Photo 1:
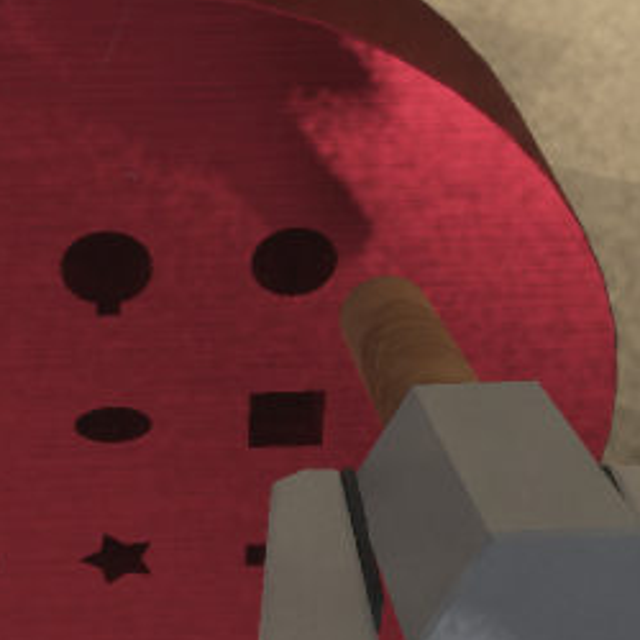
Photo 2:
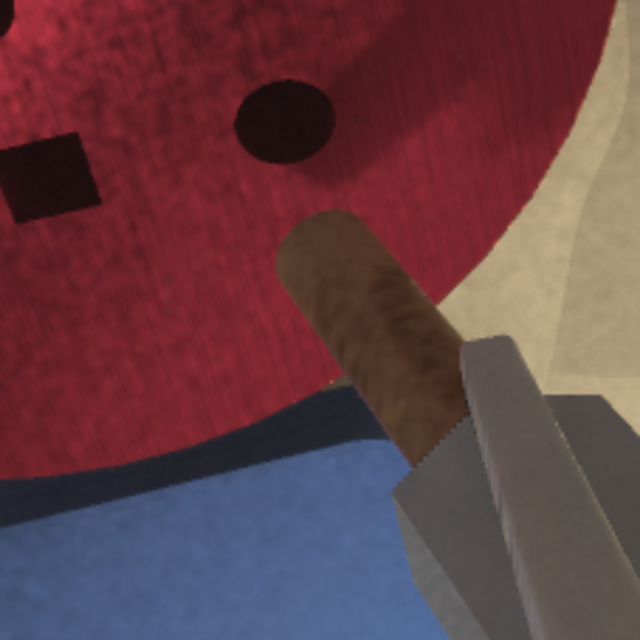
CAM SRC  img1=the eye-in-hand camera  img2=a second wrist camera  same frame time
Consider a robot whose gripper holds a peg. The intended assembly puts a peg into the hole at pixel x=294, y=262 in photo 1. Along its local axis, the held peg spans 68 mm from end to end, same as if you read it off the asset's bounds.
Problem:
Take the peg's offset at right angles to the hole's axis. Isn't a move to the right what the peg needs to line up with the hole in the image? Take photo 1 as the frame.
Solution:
No
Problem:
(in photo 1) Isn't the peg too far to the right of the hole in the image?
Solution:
Yes
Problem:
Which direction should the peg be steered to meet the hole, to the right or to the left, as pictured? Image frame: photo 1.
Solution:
It should be steered to the left.
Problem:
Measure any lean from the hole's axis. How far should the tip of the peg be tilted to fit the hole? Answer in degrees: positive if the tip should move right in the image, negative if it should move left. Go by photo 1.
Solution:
+5°
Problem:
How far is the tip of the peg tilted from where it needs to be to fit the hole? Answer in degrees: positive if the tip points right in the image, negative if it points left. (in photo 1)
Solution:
-5°
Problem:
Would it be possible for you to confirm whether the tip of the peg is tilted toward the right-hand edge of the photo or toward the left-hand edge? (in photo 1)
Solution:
It is tilted toward the left-hand edge.
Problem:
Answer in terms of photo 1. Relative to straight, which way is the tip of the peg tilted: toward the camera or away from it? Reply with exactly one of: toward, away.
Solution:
away
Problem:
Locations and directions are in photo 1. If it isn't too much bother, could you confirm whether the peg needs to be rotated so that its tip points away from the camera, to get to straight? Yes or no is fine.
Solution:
No
